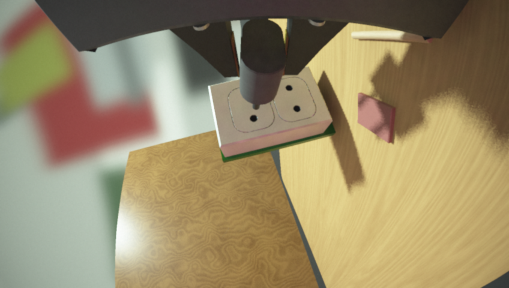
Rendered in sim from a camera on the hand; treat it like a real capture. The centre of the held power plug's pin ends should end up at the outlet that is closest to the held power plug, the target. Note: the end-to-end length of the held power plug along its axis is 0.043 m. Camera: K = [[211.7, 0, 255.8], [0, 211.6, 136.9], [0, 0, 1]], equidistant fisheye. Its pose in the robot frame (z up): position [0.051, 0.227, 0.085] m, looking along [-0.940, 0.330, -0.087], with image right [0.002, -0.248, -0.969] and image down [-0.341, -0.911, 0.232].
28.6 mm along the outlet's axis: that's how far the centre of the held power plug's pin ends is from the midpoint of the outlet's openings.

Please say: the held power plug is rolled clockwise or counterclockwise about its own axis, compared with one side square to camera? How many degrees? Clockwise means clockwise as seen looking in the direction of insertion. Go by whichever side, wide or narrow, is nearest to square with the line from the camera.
counterclockwise, 8°
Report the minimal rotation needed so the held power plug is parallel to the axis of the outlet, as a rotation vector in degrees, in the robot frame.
[0, -4, 1]
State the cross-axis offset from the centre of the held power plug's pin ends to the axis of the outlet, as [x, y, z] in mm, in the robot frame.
[0.0, 6.4, 2.2]
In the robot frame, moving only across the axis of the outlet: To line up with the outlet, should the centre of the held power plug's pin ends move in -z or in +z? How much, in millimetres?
+z, 2.2 mm
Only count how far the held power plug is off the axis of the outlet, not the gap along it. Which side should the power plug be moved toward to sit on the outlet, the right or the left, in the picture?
left
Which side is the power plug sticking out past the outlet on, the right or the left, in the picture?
right
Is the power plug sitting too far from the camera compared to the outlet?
No
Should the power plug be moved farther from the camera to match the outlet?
Yes
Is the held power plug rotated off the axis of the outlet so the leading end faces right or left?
left
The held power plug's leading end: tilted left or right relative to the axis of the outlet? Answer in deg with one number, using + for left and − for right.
4
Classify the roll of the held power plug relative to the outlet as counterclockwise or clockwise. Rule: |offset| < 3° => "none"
clockwise
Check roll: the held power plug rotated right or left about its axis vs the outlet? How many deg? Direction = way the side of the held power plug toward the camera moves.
left, 13°
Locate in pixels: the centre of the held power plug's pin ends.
x=255, y=93
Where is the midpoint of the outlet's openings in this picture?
x=250, y=107
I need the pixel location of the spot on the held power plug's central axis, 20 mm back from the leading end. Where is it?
x=258, y=73
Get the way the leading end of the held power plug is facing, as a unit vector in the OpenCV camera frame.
[-0.08, 0.34, 0.94]
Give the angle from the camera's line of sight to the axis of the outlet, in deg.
28°
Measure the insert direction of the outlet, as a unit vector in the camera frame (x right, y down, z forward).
[0.00, 0.34, 0.94]
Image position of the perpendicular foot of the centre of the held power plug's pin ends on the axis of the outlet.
x=249, y=85
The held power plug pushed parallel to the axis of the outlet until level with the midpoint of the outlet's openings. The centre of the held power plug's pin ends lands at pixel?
x=255, y=114
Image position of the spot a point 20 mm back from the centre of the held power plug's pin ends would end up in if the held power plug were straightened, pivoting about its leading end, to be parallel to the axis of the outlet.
x=255, y=73
